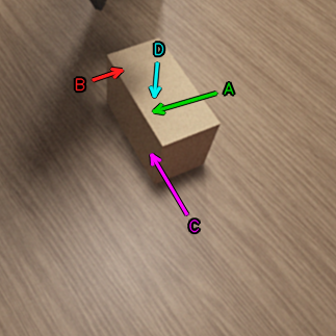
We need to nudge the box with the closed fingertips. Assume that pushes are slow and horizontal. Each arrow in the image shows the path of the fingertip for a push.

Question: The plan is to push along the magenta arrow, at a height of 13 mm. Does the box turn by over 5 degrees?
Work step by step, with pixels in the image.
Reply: The push goes from (186, 214) to (151, 155).
In the image, it goes mostly up.
The center of mass is at (156, 110). Projected to the push's height, it's at (154, 124).
The push's line passes left of the center of mass.
Pushing up, left of the center of mass, turns it clockwise.
Answer: Yes.
